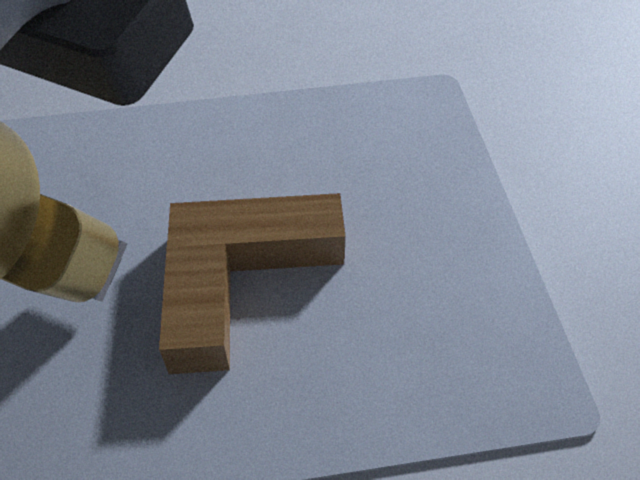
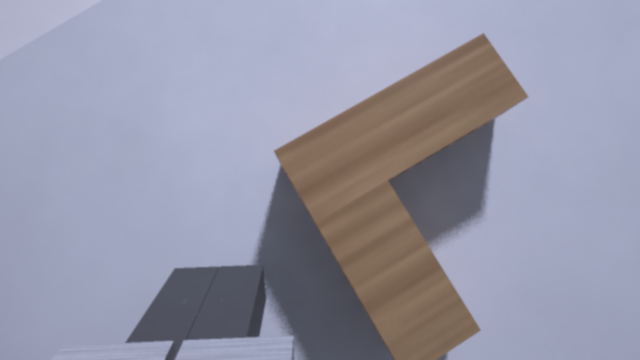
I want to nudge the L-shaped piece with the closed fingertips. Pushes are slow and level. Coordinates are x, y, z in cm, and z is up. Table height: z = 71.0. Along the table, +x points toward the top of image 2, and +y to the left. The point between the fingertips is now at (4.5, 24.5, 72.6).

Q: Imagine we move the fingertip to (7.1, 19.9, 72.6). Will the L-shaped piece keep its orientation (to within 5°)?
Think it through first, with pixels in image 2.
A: The push goes from (222, 281) to (364, 202).
In image 2, it goes mostly right.
The center of mass is at (393, 185).
The push's line passes through the center of mass.
Pushing right, through the center of mass, slides it with almost no turn.
Answer: Yes

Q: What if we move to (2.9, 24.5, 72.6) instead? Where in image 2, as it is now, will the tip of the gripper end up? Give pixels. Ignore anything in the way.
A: (220, 335)

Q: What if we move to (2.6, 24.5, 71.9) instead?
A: (225, 338)

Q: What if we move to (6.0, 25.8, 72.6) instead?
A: (186, 236)

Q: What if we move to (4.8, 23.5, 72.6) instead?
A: (255, 274)
